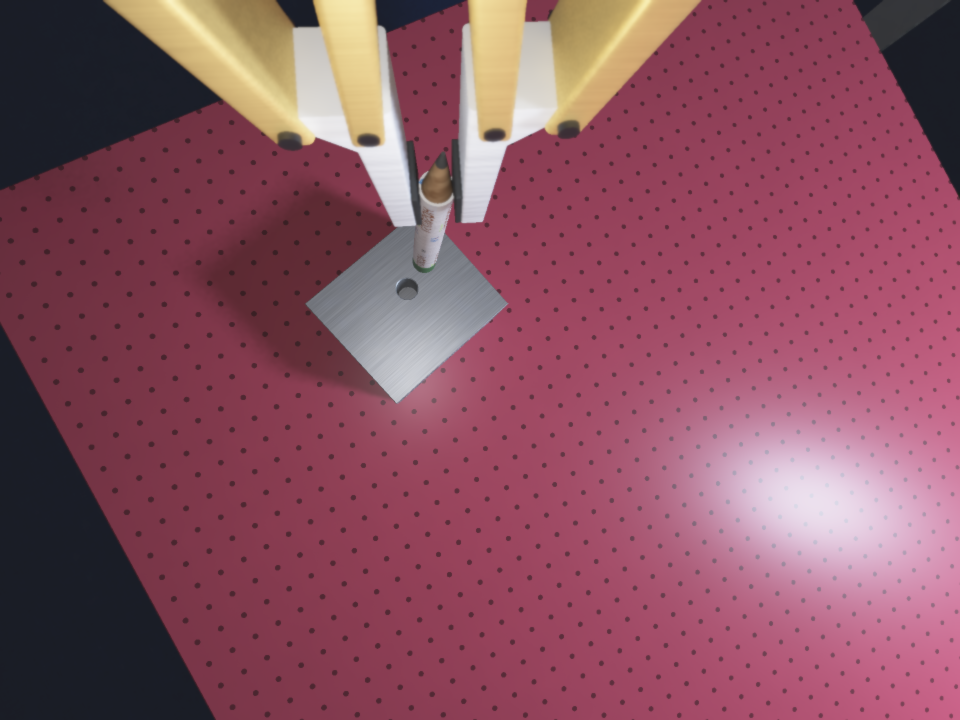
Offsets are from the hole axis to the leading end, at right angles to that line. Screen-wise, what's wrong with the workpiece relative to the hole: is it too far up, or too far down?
It's too far down on the screen.
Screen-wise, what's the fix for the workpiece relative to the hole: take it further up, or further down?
Take it further up on the screen.
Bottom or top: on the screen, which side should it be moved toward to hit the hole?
top
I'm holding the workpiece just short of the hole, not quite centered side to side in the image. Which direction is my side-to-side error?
Rightward.
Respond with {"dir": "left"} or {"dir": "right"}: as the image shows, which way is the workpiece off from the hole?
{"dir": "right"}
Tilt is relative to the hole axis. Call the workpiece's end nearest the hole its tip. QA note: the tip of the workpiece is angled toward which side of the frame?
Left
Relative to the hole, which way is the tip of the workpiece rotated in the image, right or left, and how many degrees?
Left, 2.1 degrees
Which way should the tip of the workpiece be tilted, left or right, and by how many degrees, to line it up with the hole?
Right, 2.1 degrees
